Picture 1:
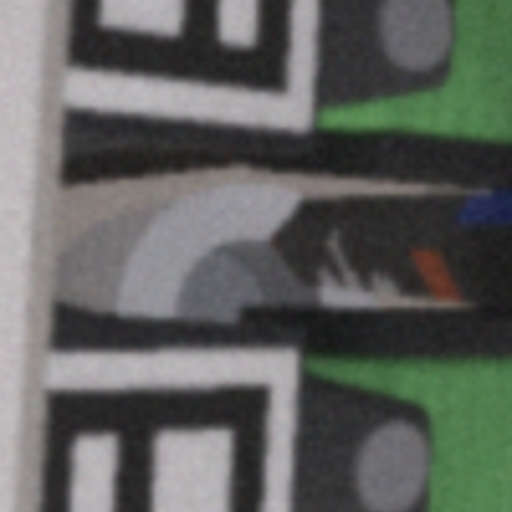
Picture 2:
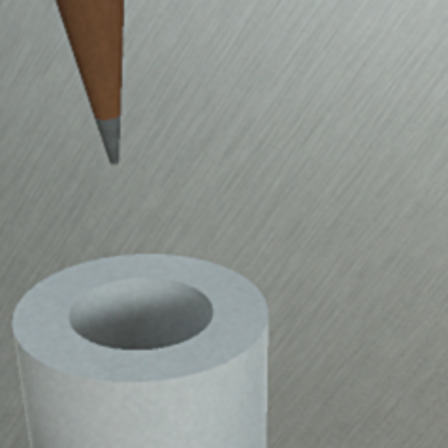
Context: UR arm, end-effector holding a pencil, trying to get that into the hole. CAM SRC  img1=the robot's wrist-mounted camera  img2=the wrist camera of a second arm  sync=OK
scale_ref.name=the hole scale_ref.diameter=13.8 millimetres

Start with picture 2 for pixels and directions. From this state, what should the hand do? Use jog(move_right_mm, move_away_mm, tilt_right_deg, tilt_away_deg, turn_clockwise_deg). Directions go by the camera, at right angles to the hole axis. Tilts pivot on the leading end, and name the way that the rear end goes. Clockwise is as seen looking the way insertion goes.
jog(1.5, -6.1, 4, 4, 0)
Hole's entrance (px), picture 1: [251, 309]
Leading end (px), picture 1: [273, 239]
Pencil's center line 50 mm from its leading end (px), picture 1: [434, 246]
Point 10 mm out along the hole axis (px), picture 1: [281, 306]
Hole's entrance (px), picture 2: [141, 312]
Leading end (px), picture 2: [114, 163]
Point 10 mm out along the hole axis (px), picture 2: [134, 214]
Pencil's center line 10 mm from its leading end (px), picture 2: [98, 55]
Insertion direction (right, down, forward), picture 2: [-0.01, 0.78, 0.62]
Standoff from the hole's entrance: 12 mm
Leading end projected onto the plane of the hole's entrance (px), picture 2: [123, 283]
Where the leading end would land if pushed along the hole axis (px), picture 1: [235, 246]
